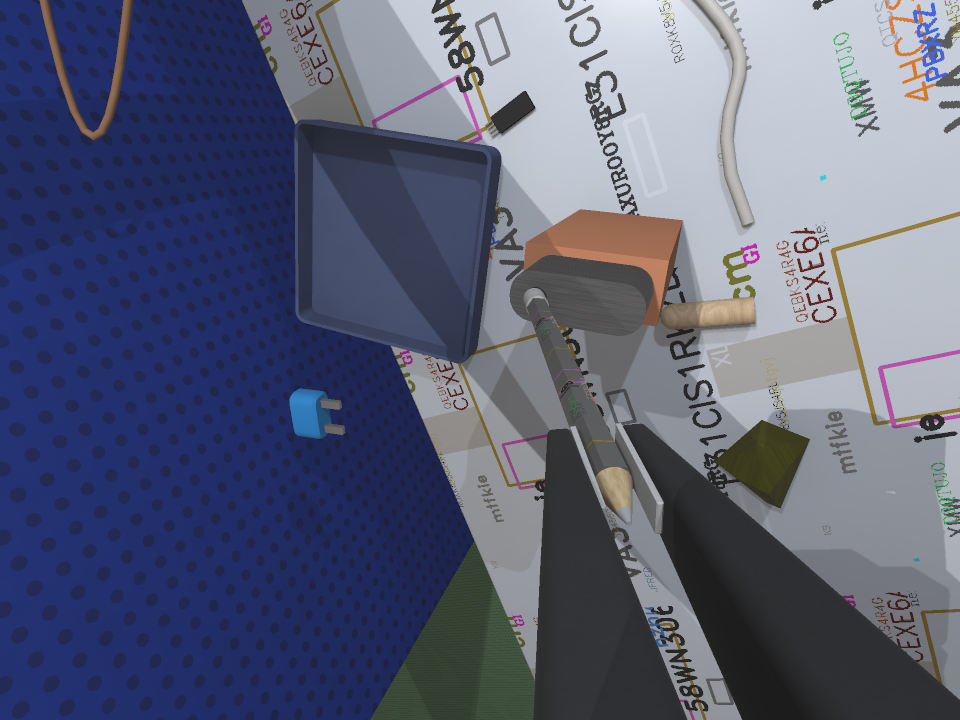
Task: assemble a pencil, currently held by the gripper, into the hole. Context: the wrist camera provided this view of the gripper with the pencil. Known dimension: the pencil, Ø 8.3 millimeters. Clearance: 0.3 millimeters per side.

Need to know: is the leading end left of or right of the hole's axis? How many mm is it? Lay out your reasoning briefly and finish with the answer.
Leading end at [533, 297], hole at [535, 298]
Gap along the axis ≈ 1.3 mm
Pushed straight in, it lands at [534, 297]
Its miss has a component of 1.3 px left
Scale that way ≈ 2.52 px/mm
Offset = 1.3 / 2.52 = 0.5 mm
Answer: Left, 0.5 mm
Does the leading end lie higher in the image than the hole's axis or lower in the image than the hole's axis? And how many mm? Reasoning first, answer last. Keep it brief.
Leading end at [533, 297], hole at [535, 298]
Gap along the axis ≈ 1.3 mm
Pushed straight in, it lands at [534, 297]
Its miss has a component of 1.1 px up in the image
Scale that way ≈ 2.51 px/mm
Offset = 1.1 / 2.51 = 0.4 mm
Answer: Higher, 0.4 mm
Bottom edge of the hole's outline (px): [535, 309]
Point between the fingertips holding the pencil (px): [595, 437]
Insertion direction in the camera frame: [0.35, -0.34, 0.87]
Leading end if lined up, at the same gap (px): [535, 299]
